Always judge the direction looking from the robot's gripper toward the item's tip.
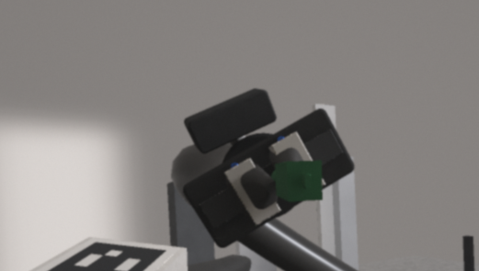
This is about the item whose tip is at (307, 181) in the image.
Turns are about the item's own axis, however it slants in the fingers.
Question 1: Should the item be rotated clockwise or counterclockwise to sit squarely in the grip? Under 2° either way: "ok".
Clockwise
